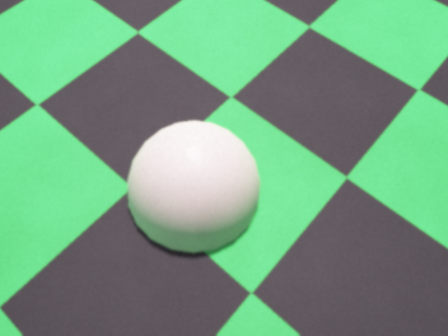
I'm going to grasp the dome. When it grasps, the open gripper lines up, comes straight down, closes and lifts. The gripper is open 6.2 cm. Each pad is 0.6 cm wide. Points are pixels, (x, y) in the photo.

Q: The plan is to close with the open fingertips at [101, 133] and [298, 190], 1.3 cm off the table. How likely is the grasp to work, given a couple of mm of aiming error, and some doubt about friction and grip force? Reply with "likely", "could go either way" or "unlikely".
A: unlikely
